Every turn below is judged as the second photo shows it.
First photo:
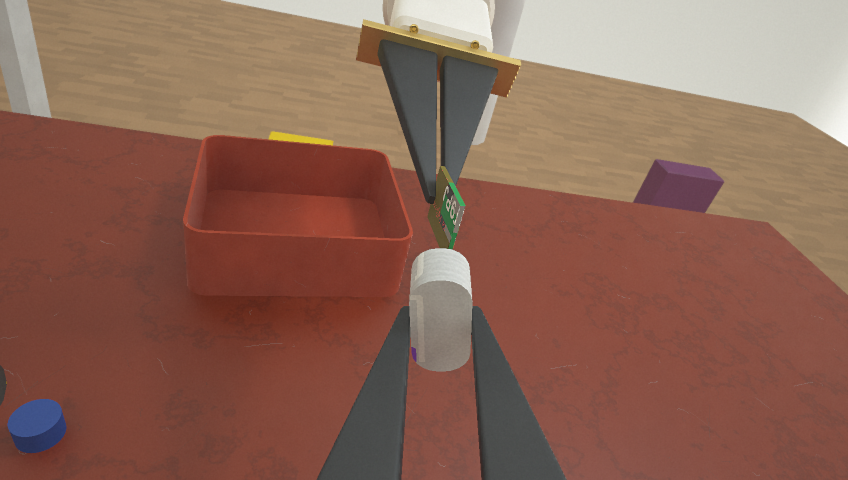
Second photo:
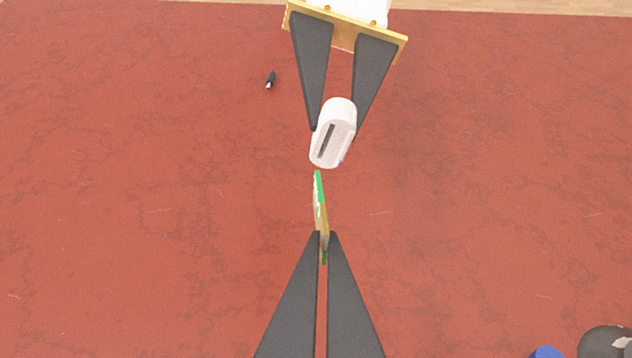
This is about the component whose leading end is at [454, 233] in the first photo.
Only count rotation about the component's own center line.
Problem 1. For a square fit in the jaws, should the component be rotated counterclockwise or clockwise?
Counterclockwise
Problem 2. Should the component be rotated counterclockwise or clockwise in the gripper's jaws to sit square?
Counterclockwise
